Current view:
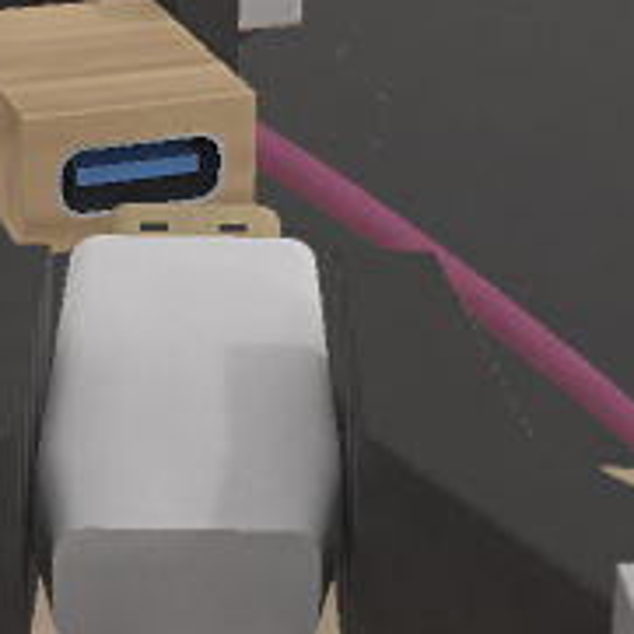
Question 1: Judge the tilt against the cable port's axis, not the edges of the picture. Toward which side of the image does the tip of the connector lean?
Right
